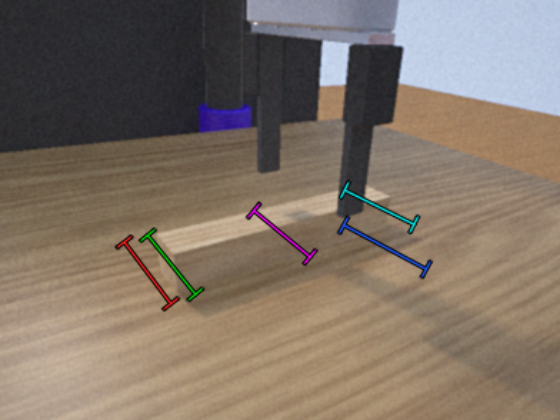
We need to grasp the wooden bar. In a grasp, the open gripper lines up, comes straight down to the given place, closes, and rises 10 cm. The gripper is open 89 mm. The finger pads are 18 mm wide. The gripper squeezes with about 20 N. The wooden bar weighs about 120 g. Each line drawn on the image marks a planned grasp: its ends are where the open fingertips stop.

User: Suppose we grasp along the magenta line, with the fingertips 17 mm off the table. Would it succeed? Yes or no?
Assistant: Yes
